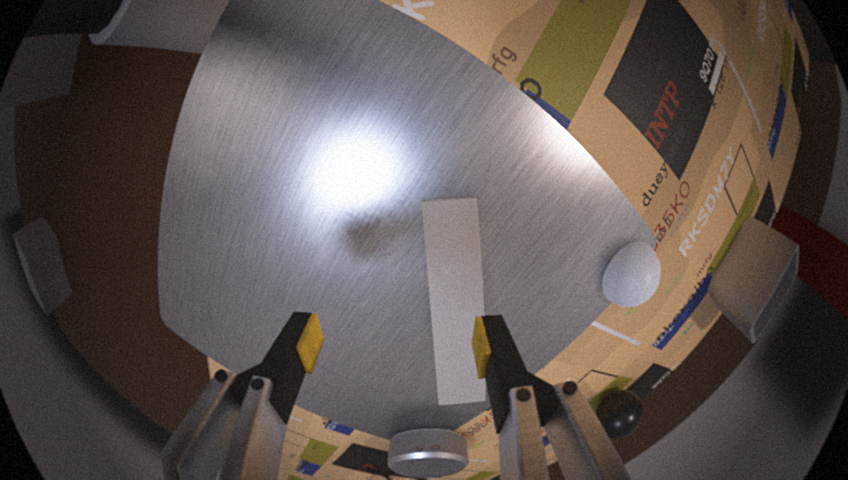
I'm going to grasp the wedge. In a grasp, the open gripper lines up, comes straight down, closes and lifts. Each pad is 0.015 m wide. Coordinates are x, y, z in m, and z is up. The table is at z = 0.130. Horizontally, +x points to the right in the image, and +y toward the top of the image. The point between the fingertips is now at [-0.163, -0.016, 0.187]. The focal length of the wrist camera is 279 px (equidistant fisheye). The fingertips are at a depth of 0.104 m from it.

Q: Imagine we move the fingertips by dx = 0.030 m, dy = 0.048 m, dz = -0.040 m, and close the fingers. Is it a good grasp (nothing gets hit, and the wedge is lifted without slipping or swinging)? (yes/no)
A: no

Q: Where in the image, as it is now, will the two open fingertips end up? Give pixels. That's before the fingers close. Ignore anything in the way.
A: [397, 183] and [529, 186]

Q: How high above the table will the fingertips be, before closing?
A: 0.016 m

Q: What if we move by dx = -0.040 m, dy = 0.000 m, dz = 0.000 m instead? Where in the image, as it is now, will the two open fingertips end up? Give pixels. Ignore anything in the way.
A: [242, 318] and [370, 330]

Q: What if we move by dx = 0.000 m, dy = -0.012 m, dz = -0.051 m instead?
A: [350, 282] and [457, 283]
